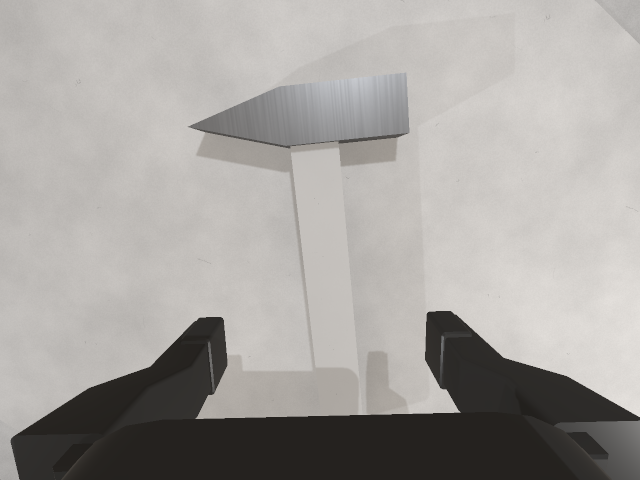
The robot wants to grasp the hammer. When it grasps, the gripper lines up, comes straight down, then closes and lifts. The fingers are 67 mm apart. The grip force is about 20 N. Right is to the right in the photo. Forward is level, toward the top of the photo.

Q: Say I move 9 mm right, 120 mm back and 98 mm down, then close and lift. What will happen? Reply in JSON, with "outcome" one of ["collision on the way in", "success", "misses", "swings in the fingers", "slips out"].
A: {"outcome": "slips out"}
